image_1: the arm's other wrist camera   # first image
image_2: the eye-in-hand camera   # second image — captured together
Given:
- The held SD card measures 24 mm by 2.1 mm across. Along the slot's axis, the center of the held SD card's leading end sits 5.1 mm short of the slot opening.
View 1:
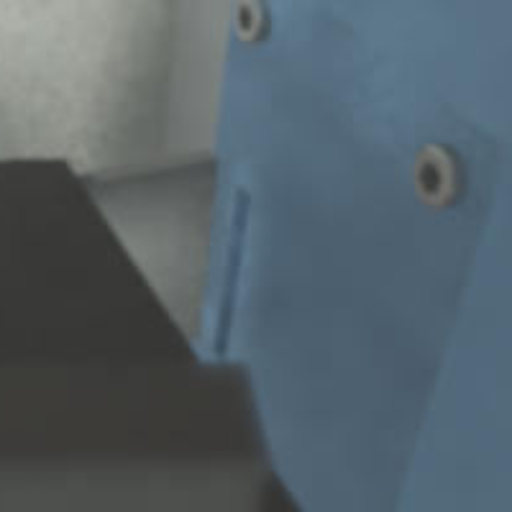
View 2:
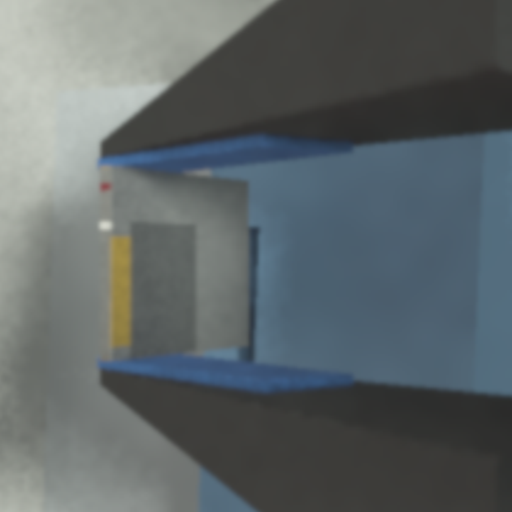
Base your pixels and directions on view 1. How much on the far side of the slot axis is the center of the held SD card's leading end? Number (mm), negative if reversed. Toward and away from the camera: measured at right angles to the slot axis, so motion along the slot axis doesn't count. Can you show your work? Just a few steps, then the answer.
View 1: leading end at [205, 248], slot at [230, 279]
View 2: leading end at [243, 263], slot at [247, 309]
Let g be the gap along the axis, d the offset away from view 1's camera, and s the offset downward in view 1
s ≈ -4.0 mm
In view 1 it looks 2.0 mm out along the axis: 0.9 g + 0.43 d + 0.01 s = 2.0
In view 2 it looks -6.7 mm across the axis (down is positive): 0.55 d + 0.83 s = -6.7
Solving: g = 5.2 mm, d = -6.1 mm
So: -6.1

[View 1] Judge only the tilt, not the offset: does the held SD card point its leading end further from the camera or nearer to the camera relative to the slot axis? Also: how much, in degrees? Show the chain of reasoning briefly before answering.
Leading end at [205, 248]
10 mm back along its center line: [123, 266]
If it were straight, that would be at [123, 266]
The difference has a component of 0.0 px further from the camera
At about 3.23 px/mm, that's 0.0 / 3.23 = 0.0 mm
Its tail end leans asin(0.0 / 10) = 0° that way
So: 0 degrees

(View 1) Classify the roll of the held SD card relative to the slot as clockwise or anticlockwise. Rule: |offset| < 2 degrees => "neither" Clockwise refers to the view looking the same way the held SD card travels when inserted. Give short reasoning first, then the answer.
Across its leading end, its midline runs from [197, 334] to [215, 153]
Matched to the slot, that would run from [195, 331] to [217, 156]
So it's rolled about 3° anticlockwise
So: Anticlockwise
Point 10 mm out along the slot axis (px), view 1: [153, 296]
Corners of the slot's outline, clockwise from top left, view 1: [237, 183], [250, 196], [224, 365], [213, 350]
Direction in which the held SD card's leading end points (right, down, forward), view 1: [0.95, -0.21, 0.25]
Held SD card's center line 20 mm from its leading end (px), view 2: [162, 263]
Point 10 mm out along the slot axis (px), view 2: [211, 311]
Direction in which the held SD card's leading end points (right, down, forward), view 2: [0.61, 0.00, 0.79]
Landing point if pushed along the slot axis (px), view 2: [261, 263]
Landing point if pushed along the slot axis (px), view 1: [246, 240]

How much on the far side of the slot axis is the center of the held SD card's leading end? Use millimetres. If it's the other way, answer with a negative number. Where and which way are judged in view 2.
-2.6

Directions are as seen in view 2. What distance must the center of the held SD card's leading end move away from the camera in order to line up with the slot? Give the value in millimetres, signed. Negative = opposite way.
2.6
